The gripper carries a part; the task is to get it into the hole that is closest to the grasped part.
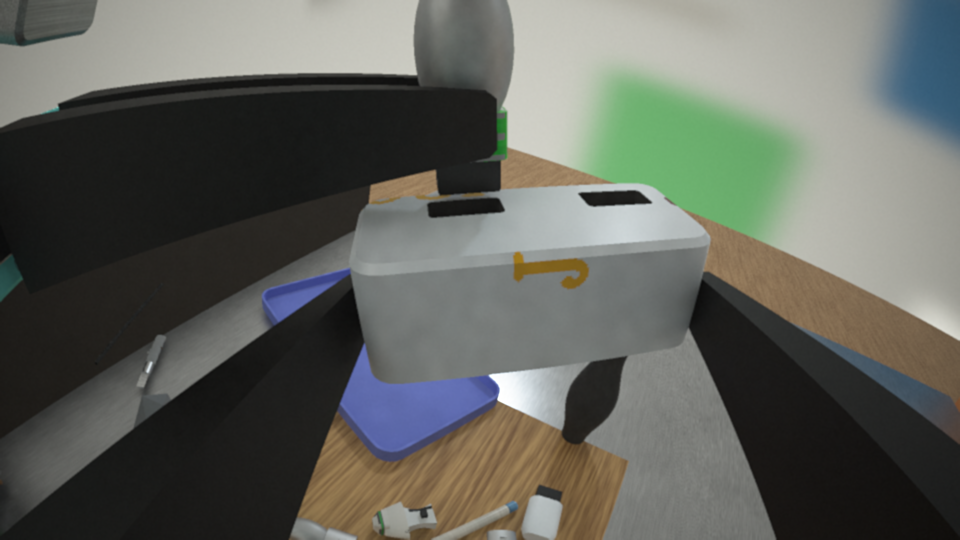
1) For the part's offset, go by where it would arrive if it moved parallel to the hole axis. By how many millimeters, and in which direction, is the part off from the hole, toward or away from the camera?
5.4 mm away from the camera
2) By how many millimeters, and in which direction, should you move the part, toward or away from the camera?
5.4 mm toward the camera
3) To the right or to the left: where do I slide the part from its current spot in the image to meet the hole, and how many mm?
To the left, 0.7 mm
